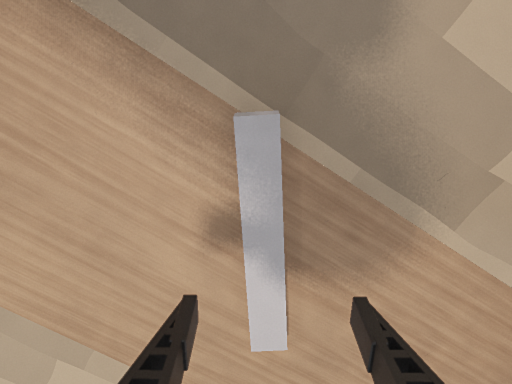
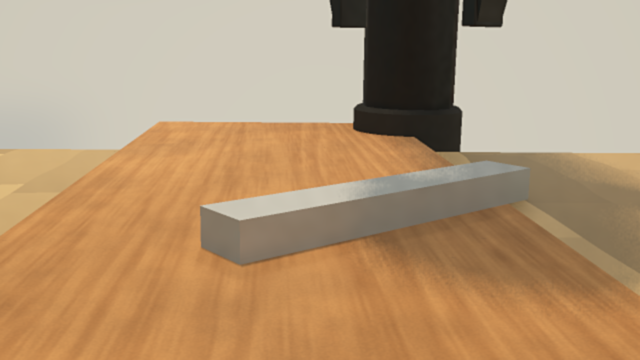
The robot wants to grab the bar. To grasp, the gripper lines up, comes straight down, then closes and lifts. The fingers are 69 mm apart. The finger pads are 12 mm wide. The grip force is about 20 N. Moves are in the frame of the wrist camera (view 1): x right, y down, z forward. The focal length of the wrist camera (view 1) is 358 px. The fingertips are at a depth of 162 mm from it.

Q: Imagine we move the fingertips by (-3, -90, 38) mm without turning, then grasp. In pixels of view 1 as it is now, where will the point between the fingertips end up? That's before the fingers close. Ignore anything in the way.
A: (266, 125)

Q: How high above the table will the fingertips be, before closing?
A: 12 mm

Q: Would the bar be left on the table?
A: No.
